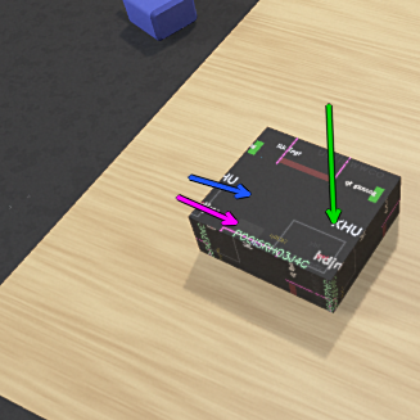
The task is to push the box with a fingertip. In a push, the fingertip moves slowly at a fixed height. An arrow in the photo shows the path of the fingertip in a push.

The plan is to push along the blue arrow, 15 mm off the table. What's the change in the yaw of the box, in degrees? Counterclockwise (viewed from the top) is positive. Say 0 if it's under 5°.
0
